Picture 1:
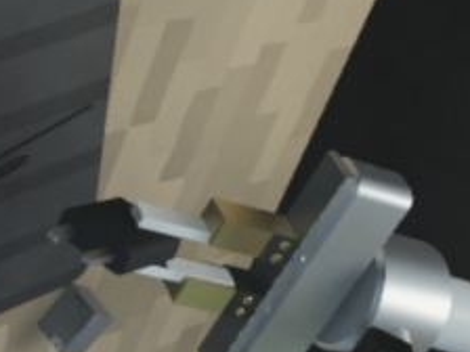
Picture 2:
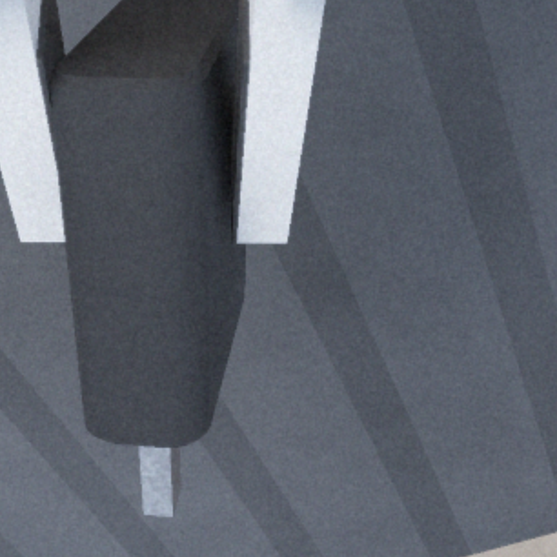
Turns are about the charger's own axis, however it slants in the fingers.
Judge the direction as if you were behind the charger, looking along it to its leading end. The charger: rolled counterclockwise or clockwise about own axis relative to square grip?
Clockwise
